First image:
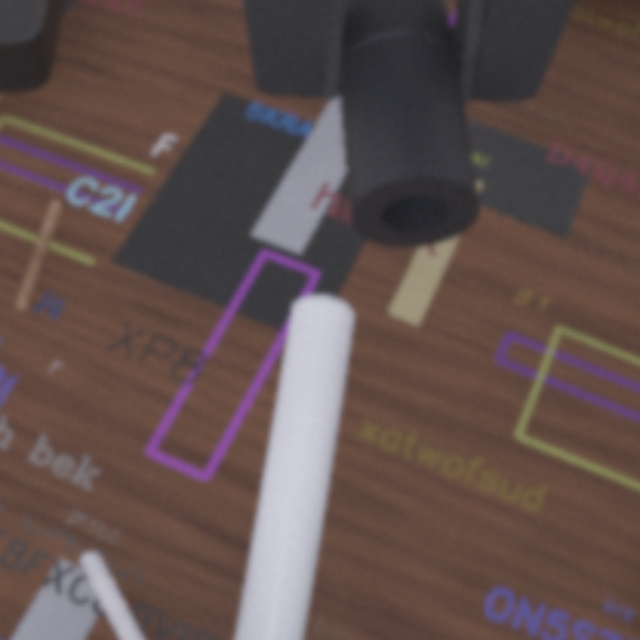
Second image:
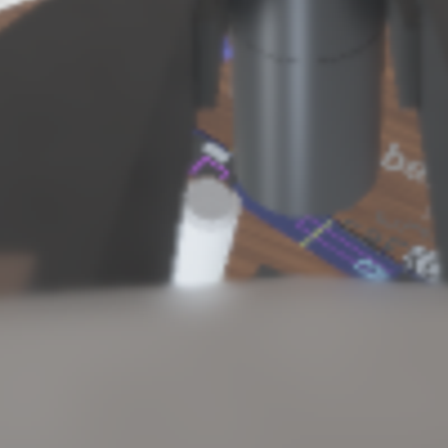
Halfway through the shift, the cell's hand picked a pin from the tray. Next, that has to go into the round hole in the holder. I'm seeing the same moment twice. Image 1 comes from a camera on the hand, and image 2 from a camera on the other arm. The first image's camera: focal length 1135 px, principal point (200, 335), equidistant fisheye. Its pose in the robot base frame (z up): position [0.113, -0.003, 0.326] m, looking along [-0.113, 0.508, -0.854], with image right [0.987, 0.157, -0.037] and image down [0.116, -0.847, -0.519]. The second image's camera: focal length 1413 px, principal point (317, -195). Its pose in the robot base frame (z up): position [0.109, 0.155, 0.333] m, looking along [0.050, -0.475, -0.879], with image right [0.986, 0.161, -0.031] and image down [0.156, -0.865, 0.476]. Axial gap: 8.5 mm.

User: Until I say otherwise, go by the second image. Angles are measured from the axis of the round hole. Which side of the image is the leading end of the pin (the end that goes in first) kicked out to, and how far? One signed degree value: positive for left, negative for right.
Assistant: -10°

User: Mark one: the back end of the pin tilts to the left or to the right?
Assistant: left

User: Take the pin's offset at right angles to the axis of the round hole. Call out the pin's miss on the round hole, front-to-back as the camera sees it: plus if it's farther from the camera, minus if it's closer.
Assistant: +3.4 mm

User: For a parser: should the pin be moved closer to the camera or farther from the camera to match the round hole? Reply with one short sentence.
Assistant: It should be moved closer to the camera.

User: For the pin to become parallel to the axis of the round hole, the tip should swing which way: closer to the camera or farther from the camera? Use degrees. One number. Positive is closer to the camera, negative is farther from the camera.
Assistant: -9
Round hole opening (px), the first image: (415, 214)
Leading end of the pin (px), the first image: (324, 303)
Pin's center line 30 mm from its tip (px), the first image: (274, 611)
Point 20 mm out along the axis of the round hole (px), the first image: (434, 399)
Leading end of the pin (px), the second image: (210, 199)
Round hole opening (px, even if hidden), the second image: (307, 160)
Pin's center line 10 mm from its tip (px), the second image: (196, 254)
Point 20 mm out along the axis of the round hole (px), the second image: (307, 303)
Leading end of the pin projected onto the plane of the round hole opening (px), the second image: (206, 136)
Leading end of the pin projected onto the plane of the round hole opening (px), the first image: (320, 229)
